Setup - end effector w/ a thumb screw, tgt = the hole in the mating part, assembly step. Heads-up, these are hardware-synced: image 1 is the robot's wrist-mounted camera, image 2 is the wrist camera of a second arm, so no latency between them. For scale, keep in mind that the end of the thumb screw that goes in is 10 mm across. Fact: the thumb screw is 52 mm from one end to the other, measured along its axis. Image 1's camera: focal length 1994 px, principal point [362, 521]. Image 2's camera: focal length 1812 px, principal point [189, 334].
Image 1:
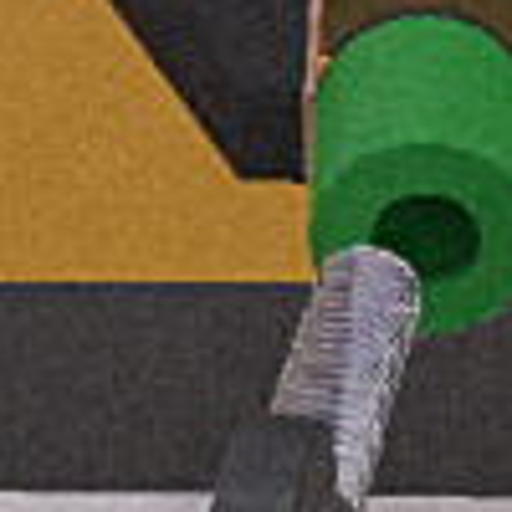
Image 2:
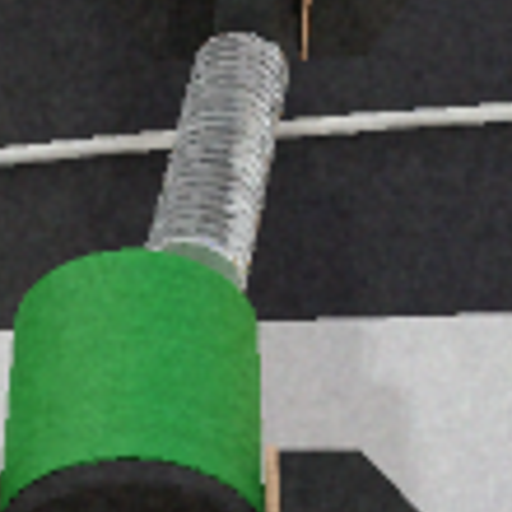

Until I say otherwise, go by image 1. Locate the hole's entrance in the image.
[424, 241]

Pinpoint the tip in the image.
[369, 289]

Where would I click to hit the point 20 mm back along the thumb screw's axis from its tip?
[326, 424]

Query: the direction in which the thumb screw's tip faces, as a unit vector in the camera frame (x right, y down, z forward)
[0.18, -0.65, 0.74]

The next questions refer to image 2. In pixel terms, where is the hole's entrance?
[136, 333]

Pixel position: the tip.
[193, 278]

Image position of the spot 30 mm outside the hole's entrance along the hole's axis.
[142, 116]

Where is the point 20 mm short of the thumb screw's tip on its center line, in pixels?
[225, 138]

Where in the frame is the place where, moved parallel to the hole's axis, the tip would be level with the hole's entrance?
[193, 336]

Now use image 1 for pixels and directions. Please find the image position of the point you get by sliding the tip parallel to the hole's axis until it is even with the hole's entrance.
[370, 244]

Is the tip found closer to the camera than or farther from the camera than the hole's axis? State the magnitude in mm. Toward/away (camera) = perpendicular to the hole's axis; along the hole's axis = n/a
0.2 mm farther

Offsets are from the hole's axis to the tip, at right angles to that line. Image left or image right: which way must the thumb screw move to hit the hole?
Image right

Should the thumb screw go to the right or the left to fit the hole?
It should go to the right.

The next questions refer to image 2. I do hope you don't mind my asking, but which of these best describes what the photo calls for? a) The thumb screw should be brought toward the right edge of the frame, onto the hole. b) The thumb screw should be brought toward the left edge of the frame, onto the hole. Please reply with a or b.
b

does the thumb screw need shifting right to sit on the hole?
no
